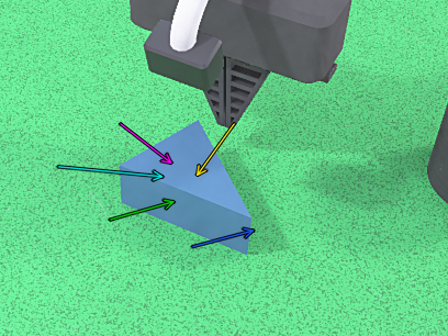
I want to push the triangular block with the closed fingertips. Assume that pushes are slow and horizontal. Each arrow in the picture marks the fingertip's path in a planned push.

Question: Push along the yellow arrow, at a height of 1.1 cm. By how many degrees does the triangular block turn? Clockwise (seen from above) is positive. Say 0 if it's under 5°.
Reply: -15
